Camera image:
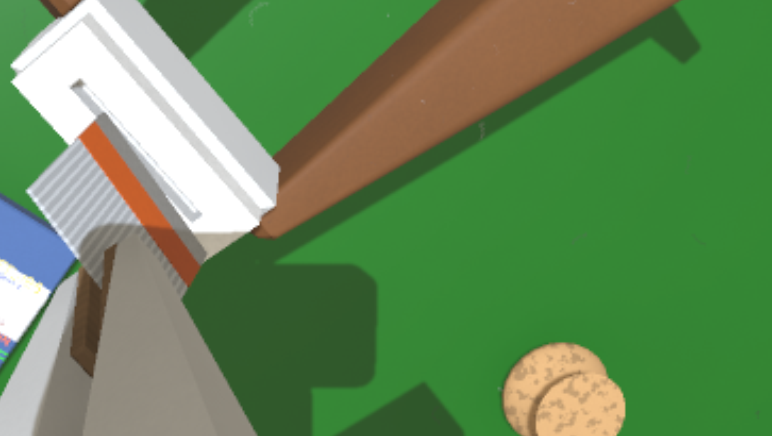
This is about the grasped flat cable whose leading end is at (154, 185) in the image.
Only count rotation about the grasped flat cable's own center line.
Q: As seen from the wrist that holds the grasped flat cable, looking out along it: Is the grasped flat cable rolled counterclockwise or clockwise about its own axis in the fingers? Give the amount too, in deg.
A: clockwise, 1 deg
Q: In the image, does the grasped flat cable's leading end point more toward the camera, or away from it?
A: away
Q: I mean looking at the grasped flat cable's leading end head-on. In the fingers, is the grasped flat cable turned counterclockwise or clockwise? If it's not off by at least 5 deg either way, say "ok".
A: ok
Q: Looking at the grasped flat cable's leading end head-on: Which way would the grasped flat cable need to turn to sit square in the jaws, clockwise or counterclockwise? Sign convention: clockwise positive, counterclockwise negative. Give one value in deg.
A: 1
